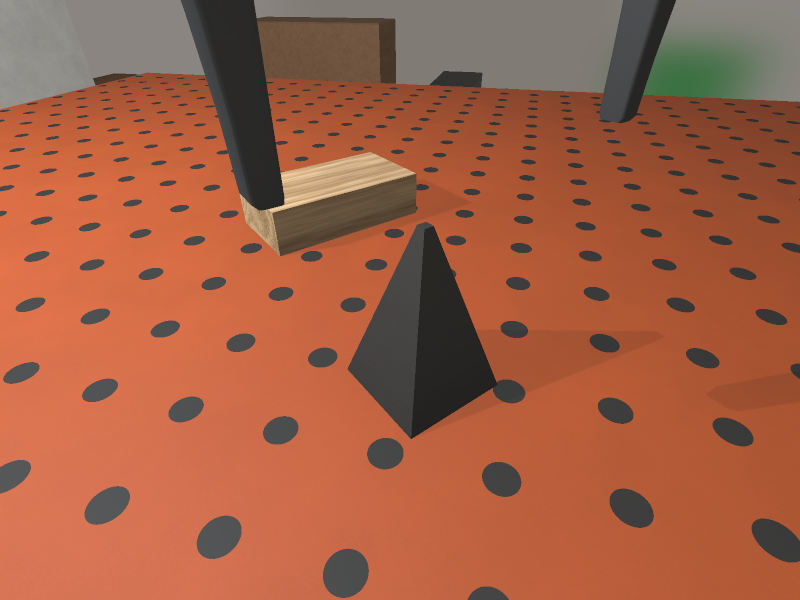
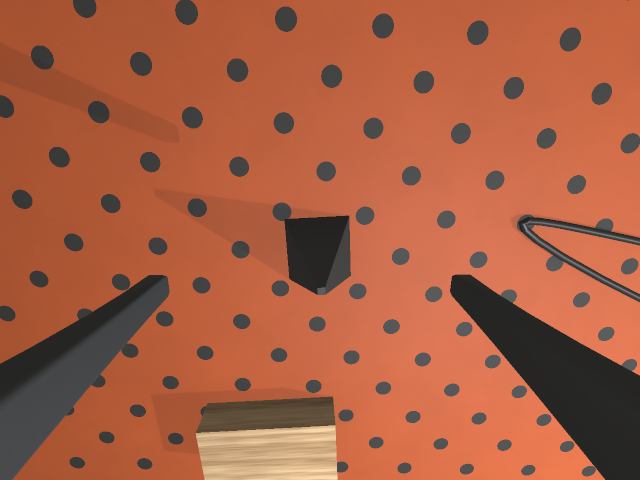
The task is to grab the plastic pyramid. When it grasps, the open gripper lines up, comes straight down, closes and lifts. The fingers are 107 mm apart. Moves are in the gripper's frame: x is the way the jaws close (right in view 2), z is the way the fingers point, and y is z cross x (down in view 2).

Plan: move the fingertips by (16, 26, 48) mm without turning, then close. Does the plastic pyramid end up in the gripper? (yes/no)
no

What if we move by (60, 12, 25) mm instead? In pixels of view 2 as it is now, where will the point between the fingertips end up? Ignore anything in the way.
(439, 286)

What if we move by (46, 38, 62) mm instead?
(387, 299)

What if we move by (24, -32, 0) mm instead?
(380, 199)

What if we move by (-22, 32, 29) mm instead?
(266, 320)
